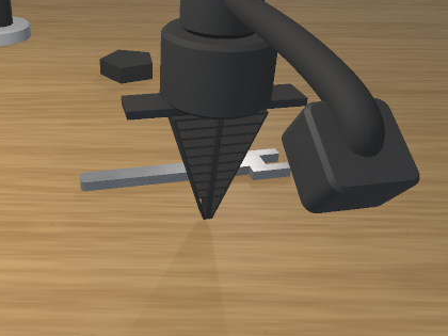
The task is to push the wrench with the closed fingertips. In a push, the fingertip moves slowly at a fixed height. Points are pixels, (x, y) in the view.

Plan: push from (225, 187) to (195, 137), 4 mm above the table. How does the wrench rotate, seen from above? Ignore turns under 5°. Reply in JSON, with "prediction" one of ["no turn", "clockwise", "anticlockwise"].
{"prediction": "anticlockwise"}
